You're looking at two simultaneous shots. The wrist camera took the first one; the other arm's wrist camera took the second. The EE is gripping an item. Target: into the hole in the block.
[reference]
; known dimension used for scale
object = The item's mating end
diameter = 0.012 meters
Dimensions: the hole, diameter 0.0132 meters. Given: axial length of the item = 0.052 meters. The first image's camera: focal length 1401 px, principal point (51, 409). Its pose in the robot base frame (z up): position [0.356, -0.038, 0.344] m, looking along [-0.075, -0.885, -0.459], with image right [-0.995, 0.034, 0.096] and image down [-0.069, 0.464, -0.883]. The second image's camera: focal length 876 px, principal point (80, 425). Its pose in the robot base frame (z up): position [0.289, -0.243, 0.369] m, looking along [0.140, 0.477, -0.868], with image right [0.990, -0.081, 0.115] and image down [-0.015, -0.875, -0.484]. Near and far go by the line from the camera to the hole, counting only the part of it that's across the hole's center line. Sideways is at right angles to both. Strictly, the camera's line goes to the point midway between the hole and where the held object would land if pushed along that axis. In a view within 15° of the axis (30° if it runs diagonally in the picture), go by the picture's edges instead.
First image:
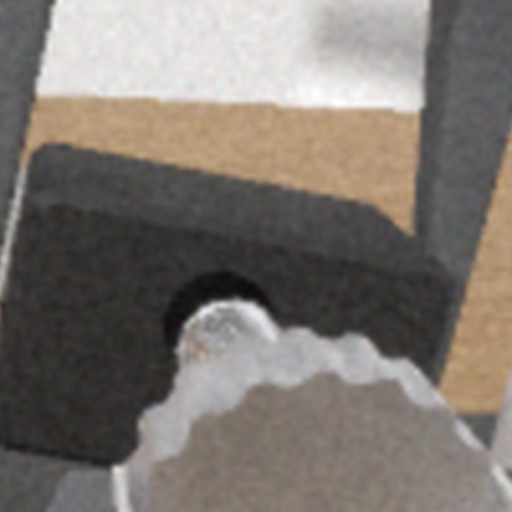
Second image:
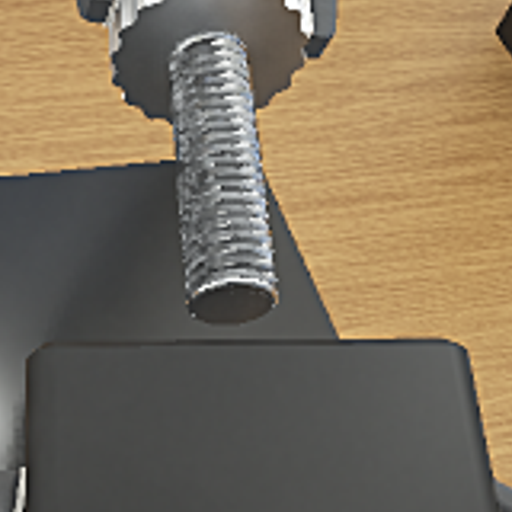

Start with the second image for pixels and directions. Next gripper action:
It's lined up and straight, so guide it straight in.
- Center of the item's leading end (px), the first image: (229, 350)
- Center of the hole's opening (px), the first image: (219, 326)
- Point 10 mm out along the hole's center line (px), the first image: (229, 351)
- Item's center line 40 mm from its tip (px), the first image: (291, 492)
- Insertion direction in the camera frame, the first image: [0.00, -0.33, 0.94]
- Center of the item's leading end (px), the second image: (232, 305)
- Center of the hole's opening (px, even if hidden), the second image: (238, 377)
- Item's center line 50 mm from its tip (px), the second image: (203, 10)
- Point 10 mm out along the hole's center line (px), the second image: (232, 307)
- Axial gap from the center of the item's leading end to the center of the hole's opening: 10.1 mm
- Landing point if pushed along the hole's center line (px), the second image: (239, 377)
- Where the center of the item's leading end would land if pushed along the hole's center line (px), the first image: (219, 325)
